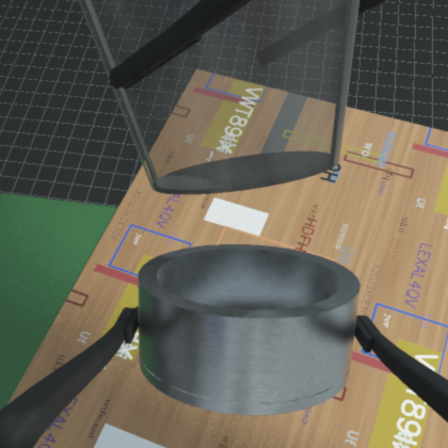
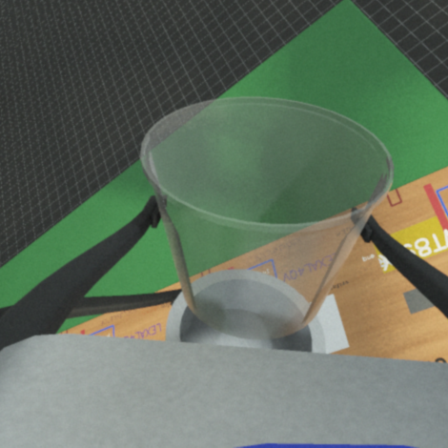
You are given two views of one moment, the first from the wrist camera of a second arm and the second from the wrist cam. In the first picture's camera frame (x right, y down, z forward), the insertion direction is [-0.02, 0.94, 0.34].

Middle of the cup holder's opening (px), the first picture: x=247, y=275
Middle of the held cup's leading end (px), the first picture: x=244, y=172
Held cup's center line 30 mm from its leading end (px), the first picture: x=229, y=55
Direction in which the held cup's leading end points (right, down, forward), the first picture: [0.15, 0.93, 0.33]
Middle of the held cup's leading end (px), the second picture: x=252, y=283
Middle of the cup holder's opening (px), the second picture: x=246, y=333
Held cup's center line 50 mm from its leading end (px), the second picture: x=264, y=165
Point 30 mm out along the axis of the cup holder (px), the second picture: x=258, y=287
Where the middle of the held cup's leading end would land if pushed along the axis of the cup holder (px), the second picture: x=240, y=329
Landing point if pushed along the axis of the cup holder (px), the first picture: x=239, y=276
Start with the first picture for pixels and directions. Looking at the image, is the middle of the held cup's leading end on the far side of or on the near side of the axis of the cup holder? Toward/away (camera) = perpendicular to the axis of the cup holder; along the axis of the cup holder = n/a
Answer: Near side
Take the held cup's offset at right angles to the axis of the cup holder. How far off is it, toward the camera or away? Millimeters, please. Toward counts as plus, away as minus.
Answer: +1.3 mm
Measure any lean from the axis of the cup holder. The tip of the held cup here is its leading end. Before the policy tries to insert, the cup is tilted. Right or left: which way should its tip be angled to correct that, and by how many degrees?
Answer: Left, 9.9 degrees
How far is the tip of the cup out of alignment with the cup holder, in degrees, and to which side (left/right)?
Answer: 9.9 degrees, right
